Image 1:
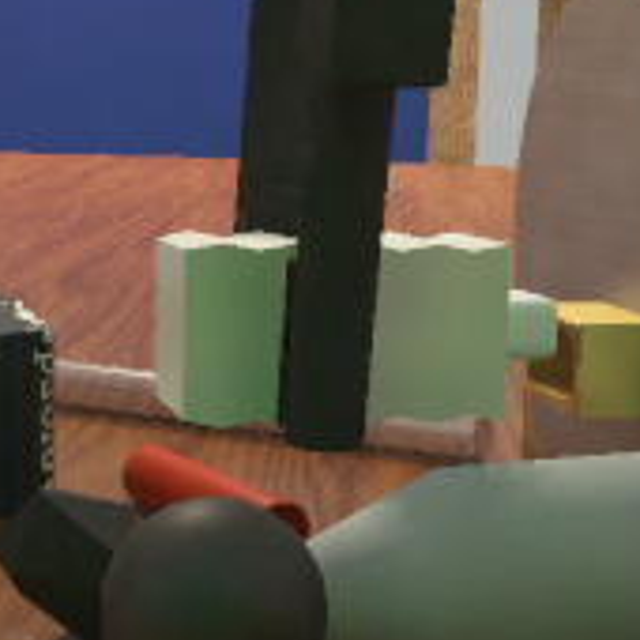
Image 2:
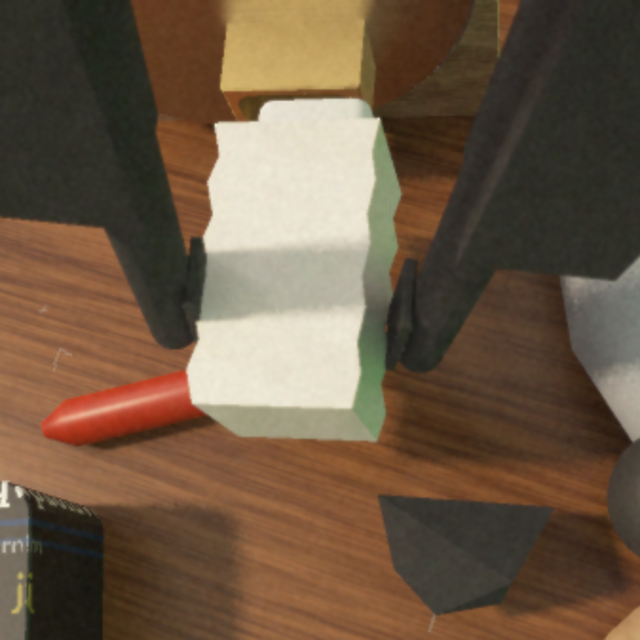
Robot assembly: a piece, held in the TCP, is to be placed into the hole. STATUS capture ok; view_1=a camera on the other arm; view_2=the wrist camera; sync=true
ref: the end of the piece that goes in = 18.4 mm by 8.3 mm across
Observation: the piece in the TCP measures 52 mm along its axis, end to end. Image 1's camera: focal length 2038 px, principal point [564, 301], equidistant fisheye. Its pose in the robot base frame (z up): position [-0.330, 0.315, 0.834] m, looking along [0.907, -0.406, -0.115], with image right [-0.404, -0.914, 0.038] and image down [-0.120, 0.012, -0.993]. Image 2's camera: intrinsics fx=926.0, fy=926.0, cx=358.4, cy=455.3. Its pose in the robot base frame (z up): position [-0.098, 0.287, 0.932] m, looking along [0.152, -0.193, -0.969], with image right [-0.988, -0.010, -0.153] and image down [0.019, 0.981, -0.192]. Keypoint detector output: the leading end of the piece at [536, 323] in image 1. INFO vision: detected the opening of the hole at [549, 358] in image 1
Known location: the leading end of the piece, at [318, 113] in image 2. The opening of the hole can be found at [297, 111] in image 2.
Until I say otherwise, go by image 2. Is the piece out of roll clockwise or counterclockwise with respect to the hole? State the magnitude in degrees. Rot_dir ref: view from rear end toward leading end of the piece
1.5° counterclockwise

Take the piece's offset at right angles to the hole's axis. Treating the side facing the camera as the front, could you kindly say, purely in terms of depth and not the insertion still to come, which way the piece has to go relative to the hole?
Toward the back

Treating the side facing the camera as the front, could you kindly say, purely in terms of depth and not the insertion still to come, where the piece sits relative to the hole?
In front of it

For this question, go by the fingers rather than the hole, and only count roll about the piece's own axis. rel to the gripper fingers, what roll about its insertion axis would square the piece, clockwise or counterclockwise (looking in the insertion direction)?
clockwise

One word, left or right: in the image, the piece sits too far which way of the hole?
right

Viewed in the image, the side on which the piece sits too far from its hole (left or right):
Right
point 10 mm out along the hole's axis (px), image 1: [483, 359]
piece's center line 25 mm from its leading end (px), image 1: [363, 324]
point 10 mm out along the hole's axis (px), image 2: [292, 165]
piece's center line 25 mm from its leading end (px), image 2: [304, 257]
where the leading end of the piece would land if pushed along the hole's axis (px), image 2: [320, 90]
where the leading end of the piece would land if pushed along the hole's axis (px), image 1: [563, 323]
